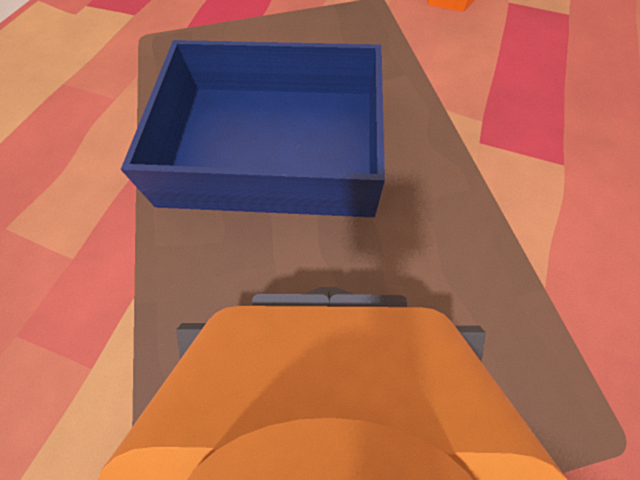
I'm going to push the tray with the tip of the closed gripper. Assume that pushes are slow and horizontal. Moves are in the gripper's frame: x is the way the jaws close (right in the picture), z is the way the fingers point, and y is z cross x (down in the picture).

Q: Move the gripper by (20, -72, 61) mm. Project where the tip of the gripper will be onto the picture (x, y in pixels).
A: (359, 159)

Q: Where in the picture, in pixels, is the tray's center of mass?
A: (271, 132)

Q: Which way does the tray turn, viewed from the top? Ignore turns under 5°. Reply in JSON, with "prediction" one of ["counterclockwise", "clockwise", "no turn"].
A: {"prediction": "counterclockwise"}
